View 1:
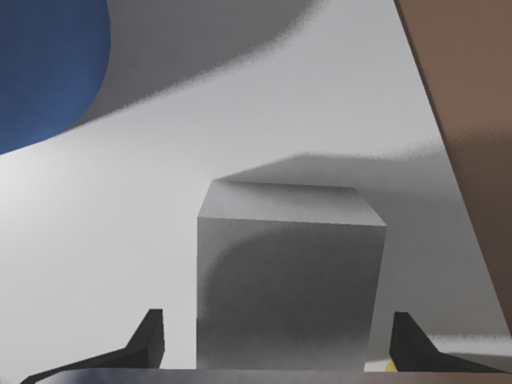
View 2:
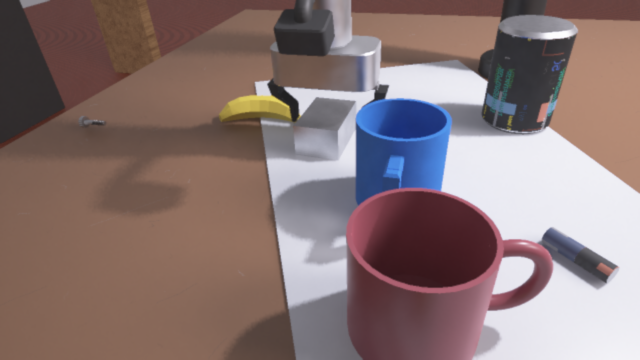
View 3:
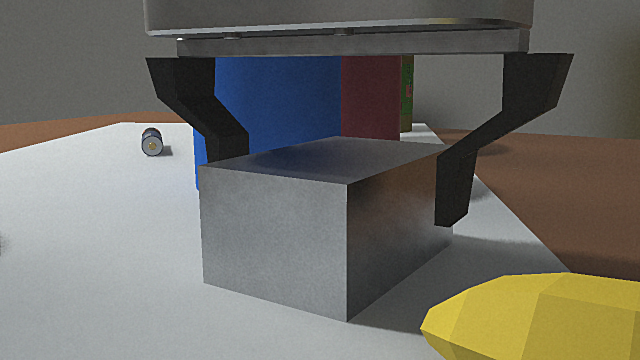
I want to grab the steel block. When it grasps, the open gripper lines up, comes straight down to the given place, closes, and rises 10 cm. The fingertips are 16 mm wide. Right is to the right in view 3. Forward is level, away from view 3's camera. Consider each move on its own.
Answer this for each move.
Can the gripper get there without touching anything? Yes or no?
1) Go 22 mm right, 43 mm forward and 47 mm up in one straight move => Yes
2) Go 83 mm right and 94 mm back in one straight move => No
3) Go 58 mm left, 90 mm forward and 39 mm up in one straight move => No
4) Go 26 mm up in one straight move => Yes
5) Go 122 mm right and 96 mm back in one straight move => No
